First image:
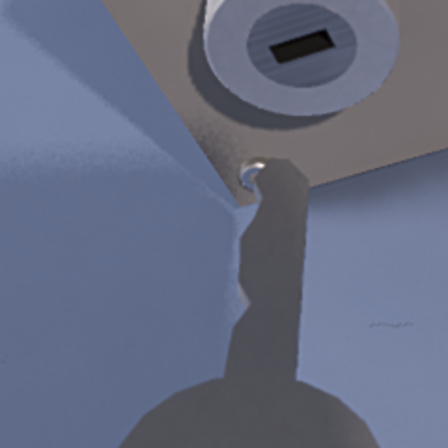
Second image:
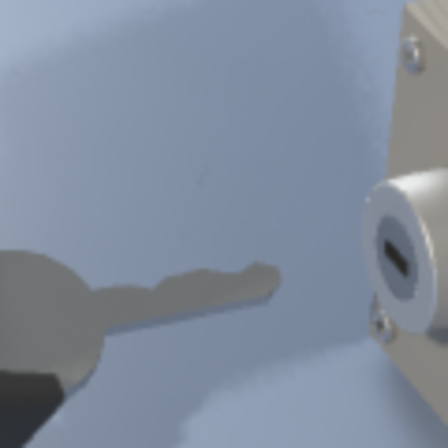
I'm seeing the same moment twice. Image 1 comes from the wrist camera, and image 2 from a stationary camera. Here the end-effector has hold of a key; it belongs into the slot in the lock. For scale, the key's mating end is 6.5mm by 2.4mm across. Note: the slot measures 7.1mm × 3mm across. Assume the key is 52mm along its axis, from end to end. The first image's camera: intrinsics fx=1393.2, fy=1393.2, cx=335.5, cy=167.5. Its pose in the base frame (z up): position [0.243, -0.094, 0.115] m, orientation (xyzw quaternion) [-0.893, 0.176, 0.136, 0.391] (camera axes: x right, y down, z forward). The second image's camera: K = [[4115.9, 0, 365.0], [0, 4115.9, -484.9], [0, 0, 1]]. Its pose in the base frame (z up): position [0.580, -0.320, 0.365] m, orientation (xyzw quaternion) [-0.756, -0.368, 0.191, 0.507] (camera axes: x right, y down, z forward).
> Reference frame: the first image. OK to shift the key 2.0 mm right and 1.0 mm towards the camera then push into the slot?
No. Tilt the key's rear end 2° right, pivoting on its tip. Roll it 22° counterclockwise, as seen from its rear end. Then make that move, and slide it straight in.
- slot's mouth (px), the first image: (301, 46)
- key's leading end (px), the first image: (279, 166)
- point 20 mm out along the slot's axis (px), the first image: (298, 172)
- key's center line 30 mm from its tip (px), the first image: (257, 403)
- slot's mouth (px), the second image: (396, 258)
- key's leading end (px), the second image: (278, 276)
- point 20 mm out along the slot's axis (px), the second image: (274, 287)
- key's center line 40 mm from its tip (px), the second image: (18, 328)
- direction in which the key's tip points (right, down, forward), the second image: [0.89, -0.10, 0.44]
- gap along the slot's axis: 18.2 mm
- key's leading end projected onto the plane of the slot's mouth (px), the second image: (389, 250)
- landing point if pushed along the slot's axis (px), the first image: (283, 52)
